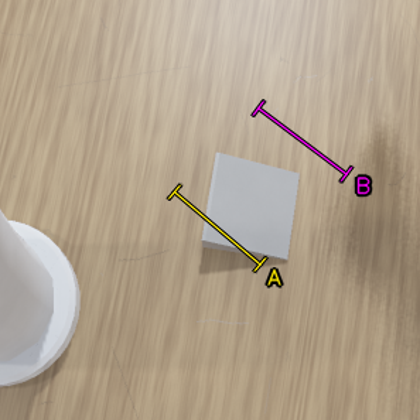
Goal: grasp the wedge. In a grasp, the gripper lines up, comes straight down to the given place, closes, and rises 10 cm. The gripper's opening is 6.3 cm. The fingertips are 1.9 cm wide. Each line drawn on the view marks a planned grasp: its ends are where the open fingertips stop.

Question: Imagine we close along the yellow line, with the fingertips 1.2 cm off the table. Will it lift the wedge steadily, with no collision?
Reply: No.
